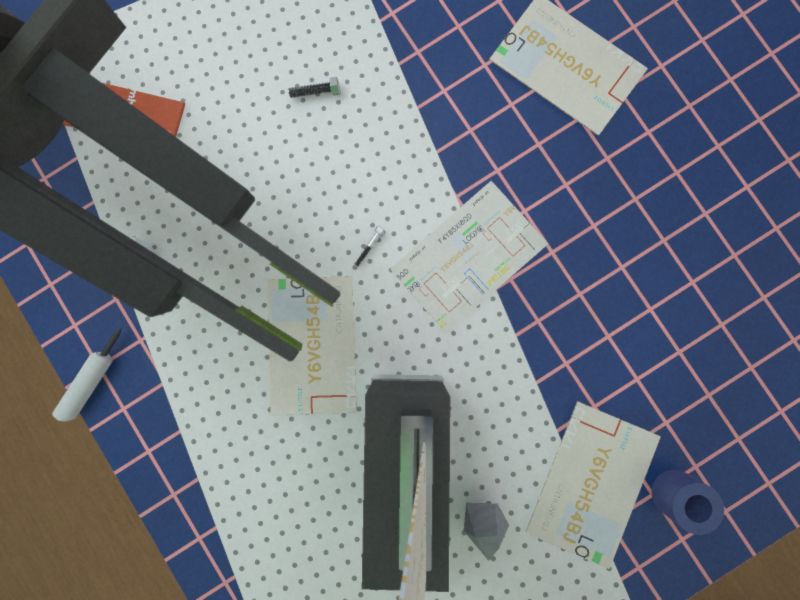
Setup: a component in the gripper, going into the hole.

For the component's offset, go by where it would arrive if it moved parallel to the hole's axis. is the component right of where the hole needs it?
yes

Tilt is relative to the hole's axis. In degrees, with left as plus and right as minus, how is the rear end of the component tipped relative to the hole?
+6°

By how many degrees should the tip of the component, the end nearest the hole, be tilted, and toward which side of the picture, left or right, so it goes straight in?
6° to the left
